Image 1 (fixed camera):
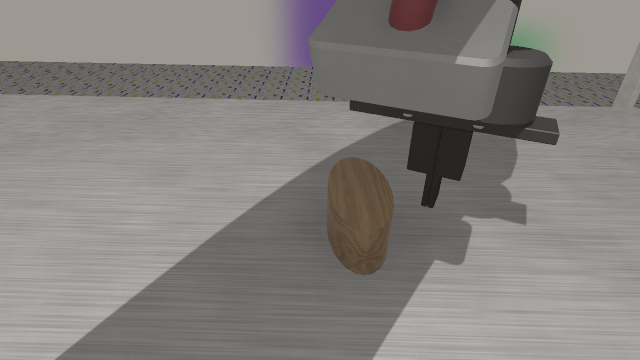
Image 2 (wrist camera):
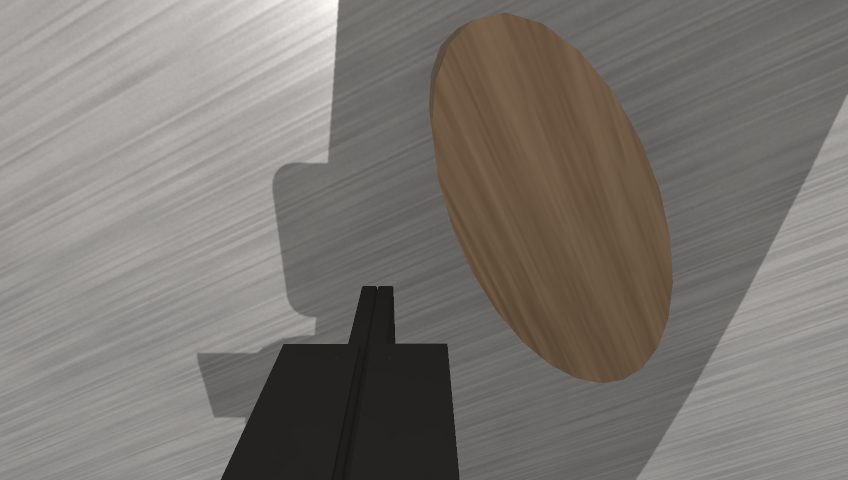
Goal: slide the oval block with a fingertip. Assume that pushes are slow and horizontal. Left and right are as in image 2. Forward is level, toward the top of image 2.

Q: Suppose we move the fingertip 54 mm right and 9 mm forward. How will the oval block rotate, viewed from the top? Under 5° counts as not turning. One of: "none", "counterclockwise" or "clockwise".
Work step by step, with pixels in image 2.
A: The push goes from [379, 316] to [612, 282].
In image 2, it goes mostly right.
The center of mass is at [542, 207].
The push's line passes below the center of mass.
Pushing right, below the center of mass, turns it counterclockwise.
Answer: counterclockwise

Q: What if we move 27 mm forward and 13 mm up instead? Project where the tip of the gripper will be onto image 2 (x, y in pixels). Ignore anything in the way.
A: [366, 234]
